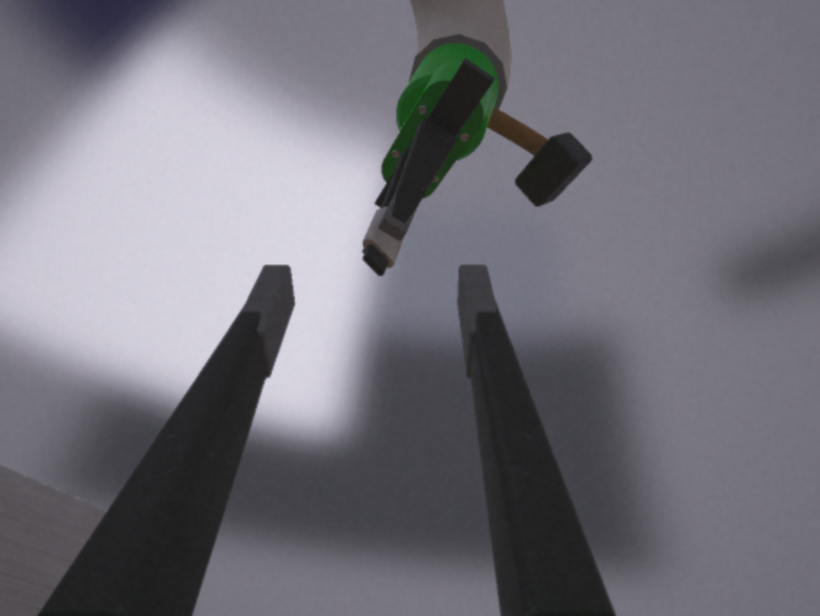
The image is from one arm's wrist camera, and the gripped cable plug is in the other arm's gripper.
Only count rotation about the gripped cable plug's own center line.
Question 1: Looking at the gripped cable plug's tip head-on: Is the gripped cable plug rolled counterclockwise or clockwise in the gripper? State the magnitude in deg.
clockwise, 22°

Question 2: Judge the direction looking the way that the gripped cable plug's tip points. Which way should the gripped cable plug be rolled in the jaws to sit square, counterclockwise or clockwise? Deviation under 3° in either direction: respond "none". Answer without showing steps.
clockwise

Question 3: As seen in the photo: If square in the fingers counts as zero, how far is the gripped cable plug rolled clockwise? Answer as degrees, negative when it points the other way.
+22
